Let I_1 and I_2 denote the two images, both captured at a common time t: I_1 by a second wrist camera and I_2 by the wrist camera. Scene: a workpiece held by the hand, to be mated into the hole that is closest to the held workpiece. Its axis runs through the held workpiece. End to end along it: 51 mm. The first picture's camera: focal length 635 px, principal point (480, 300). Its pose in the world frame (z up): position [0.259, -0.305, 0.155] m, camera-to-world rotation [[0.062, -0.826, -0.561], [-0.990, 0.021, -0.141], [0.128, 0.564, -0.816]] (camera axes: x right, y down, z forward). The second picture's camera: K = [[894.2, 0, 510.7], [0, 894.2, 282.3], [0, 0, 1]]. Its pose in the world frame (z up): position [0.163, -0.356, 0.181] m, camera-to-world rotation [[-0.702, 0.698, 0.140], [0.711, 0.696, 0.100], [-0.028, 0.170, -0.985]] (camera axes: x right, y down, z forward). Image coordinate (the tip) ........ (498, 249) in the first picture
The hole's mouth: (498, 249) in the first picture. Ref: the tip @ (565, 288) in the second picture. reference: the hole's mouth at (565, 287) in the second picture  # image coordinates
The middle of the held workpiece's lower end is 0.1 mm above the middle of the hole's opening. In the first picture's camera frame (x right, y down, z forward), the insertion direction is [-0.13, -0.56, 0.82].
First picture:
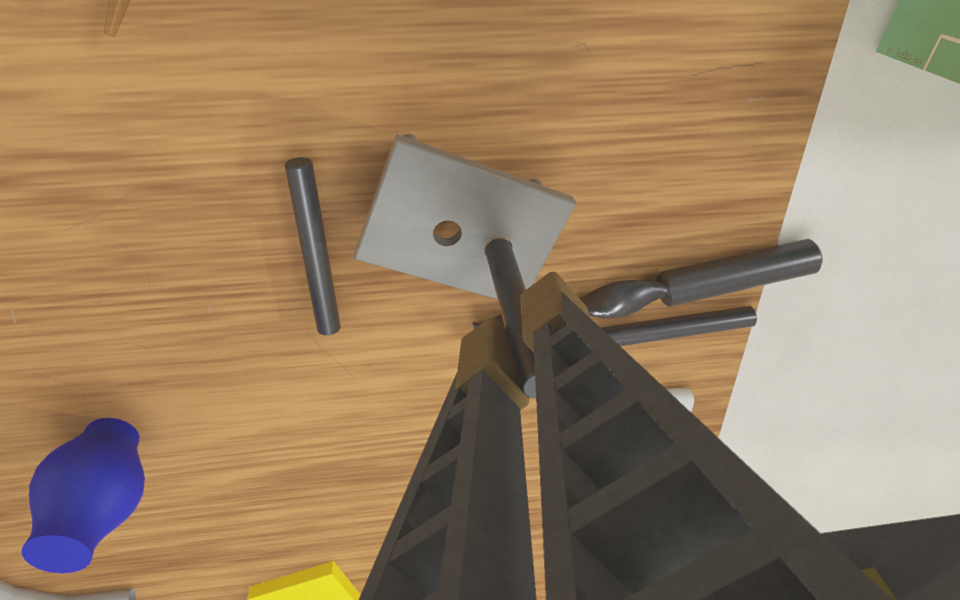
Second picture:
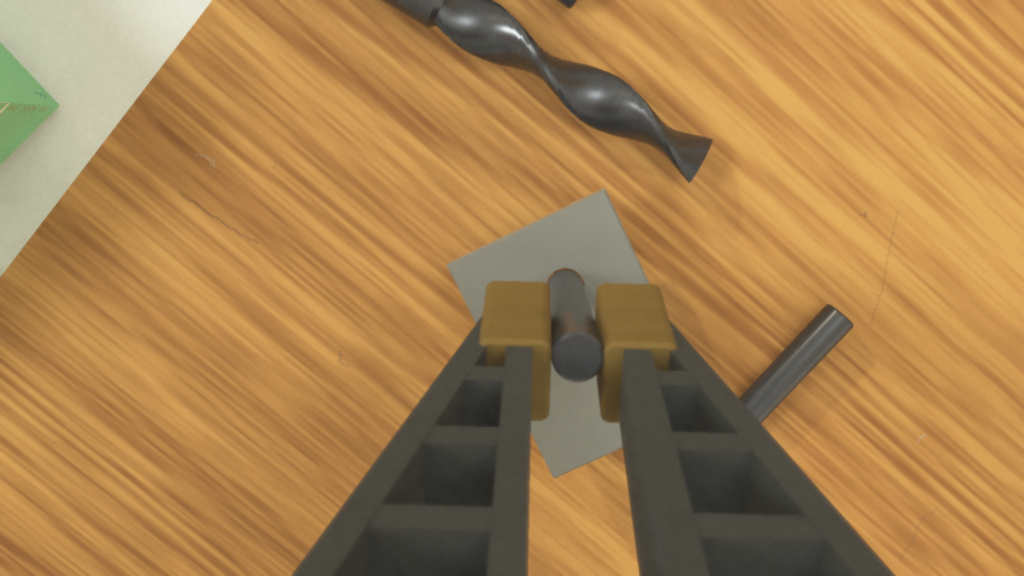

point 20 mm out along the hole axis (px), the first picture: (511, 293)
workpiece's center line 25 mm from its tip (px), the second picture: (570, 315)
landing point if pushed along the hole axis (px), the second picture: (565, 287)
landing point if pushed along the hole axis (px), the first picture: (498, 249)
